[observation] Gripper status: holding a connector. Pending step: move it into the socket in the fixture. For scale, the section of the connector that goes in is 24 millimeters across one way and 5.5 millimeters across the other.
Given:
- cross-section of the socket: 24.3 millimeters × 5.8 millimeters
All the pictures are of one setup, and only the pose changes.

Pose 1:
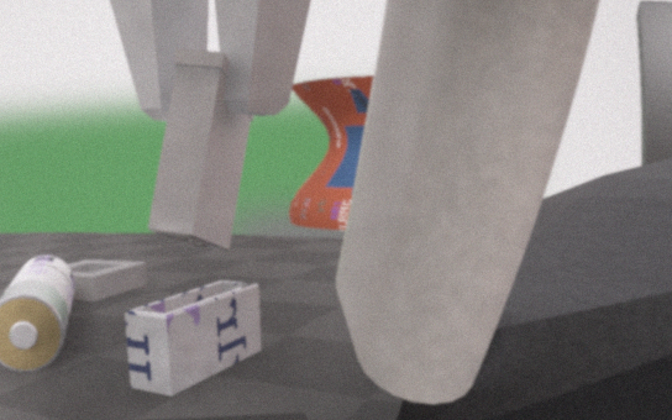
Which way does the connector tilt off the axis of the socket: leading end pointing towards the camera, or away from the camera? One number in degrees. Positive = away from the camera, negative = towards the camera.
-9.7
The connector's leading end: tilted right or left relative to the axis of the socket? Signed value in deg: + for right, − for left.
-12.8
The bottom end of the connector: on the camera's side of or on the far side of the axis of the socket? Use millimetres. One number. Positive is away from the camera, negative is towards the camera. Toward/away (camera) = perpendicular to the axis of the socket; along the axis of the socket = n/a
-18
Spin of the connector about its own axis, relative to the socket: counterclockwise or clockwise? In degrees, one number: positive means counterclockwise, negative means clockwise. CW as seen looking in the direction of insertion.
+21.9
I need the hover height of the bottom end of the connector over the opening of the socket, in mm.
11 mm

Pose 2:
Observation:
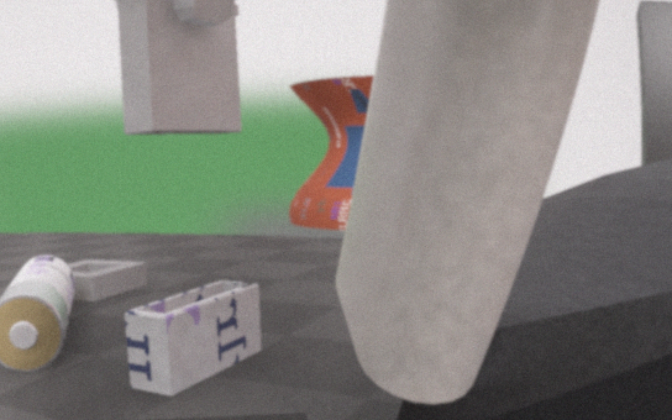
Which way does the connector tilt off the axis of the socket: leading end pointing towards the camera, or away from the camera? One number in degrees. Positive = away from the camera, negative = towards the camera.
0.0
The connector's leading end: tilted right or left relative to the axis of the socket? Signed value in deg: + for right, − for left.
0.0
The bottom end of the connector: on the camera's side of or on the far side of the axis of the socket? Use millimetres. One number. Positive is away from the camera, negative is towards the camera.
0
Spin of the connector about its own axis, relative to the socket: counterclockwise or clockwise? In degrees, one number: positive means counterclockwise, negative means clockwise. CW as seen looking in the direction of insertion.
0.0
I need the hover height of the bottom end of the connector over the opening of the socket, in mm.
27 mm

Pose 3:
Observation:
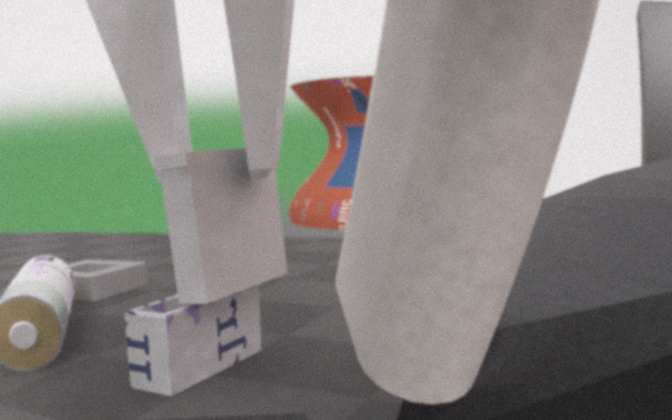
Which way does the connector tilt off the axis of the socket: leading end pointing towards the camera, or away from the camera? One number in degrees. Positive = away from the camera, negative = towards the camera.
-2.0
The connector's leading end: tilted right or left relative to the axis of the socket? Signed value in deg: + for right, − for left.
+4.7
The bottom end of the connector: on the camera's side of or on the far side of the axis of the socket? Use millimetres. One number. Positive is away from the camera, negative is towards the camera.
0
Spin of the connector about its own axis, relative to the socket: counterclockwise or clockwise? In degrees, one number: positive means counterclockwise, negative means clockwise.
-1.7
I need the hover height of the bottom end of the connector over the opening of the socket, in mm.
1 mm

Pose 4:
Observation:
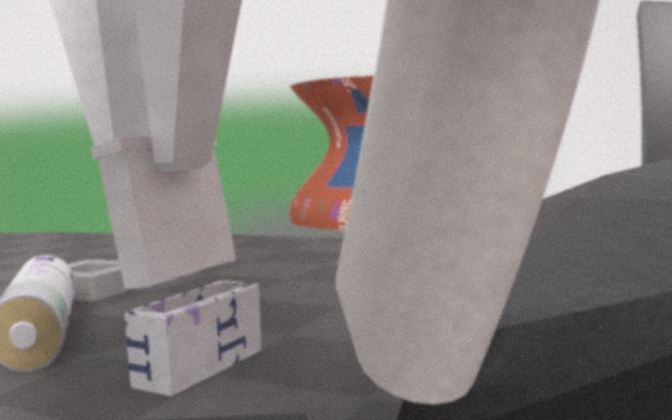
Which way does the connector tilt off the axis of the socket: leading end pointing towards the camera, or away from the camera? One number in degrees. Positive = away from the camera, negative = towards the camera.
-5.3
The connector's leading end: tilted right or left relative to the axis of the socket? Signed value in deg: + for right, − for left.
+8.1
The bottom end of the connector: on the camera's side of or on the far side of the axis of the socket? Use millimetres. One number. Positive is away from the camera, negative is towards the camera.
+1
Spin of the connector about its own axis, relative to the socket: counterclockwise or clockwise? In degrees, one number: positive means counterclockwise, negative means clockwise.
+0.7
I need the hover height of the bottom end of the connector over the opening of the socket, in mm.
4 mm

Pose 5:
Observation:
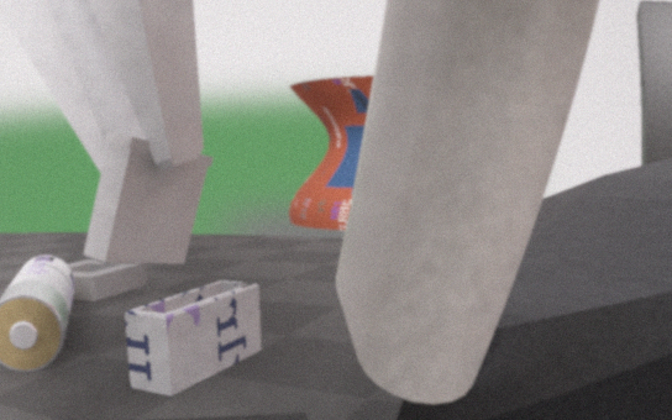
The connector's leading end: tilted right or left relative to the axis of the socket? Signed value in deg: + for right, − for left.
-16.9
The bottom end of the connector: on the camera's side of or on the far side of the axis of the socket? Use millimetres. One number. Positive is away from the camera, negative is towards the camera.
+20
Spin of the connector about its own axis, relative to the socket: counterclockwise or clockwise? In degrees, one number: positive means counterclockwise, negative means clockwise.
0.0
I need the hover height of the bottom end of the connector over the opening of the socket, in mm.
4 mm

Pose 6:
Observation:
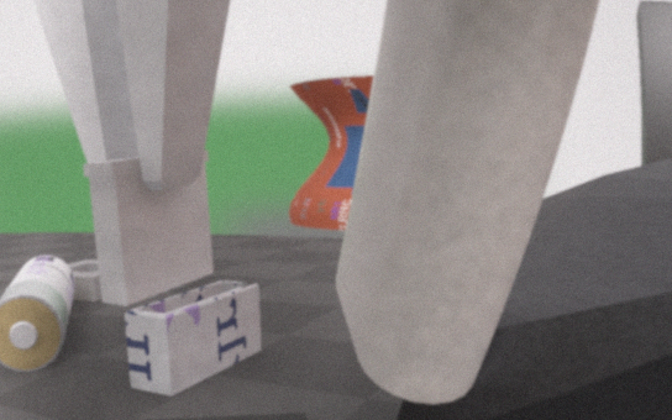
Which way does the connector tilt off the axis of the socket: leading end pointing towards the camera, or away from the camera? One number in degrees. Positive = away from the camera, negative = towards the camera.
+2.0
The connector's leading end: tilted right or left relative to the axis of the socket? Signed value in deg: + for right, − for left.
+1.4
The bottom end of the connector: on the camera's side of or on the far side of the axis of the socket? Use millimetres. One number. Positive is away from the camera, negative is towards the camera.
+5
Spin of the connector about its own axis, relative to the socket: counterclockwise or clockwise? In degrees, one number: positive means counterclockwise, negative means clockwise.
0.0
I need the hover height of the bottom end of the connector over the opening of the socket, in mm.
1 mm

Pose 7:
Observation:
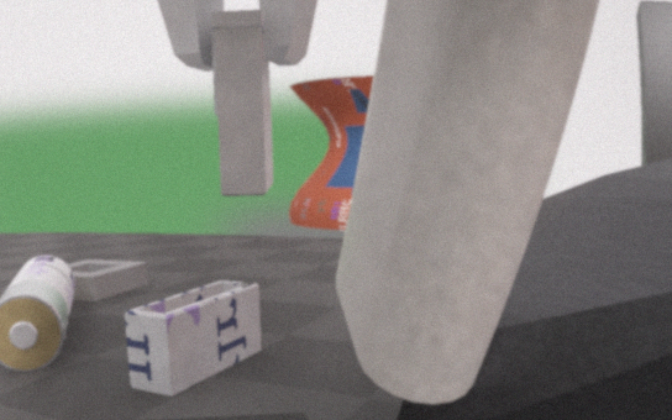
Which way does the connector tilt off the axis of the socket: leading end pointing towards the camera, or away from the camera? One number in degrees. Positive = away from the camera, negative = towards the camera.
+0.8
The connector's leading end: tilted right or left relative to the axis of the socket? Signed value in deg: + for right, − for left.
-0.7
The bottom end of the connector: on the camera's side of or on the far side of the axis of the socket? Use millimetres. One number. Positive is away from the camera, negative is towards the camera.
-15
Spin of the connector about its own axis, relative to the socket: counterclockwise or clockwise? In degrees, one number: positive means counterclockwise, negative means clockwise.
+27.1
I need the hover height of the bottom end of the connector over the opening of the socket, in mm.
18 mm

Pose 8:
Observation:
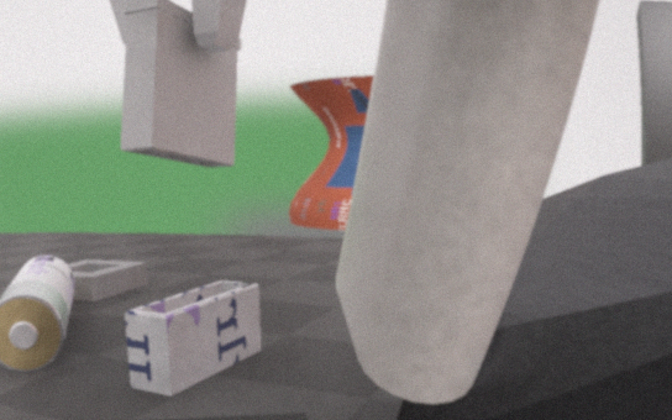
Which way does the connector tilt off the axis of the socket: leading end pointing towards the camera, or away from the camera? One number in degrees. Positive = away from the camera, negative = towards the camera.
-6.6
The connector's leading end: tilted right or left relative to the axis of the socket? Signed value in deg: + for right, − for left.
-5.1
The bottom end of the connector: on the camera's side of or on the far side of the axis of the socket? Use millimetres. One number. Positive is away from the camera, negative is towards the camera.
-3
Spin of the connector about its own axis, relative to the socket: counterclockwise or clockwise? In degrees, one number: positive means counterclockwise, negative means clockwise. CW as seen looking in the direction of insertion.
+4.2
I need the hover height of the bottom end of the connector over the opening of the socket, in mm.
23 mm
